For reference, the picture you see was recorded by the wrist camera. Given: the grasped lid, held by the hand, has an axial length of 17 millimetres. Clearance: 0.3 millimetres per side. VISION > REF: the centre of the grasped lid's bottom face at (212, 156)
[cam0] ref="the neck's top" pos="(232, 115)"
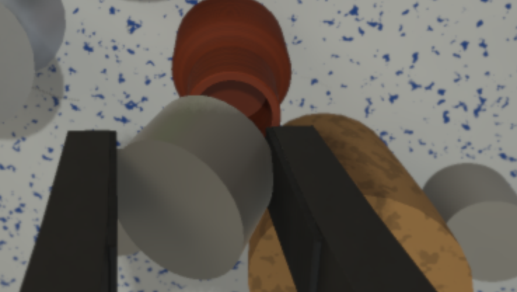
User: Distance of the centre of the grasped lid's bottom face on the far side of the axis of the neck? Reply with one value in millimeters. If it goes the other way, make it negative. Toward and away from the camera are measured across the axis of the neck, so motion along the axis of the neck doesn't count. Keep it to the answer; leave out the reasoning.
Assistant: -3.8

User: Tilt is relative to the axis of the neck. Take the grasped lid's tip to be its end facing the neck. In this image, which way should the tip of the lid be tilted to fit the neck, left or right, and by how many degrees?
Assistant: Left, 23 degrees
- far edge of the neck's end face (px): (233, 155)
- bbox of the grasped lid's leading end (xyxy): [154, 94, 277, 217]
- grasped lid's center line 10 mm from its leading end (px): (190, 185)
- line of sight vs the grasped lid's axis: 42°
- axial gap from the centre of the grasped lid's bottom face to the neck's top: 22.0 mm
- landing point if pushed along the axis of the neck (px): (213, 100)
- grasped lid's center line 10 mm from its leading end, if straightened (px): (211, 189)
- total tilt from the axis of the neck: 23°
